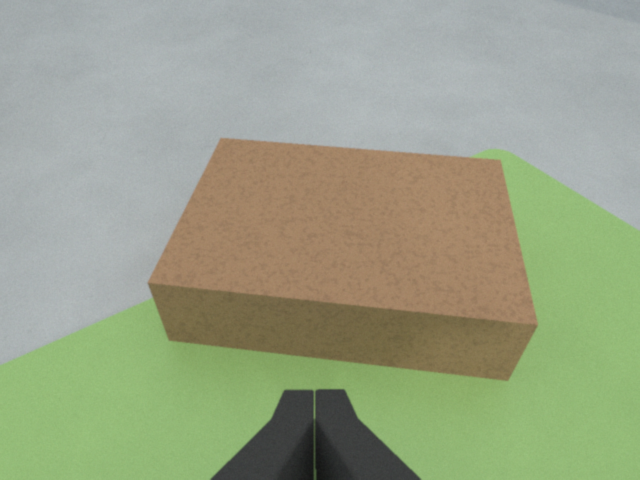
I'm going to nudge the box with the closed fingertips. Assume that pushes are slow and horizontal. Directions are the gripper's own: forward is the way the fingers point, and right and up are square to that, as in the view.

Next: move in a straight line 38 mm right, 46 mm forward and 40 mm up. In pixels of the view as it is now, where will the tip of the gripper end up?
(417, 263)

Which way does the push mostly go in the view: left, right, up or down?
up

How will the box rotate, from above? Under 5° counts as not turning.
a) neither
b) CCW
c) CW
b

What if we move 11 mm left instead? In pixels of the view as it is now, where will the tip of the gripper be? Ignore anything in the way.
(277, 424)

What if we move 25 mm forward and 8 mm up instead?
(314, 367)

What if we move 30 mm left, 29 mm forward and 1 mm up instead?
(225, 384)

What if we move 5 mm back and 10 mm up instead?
(314, 396)
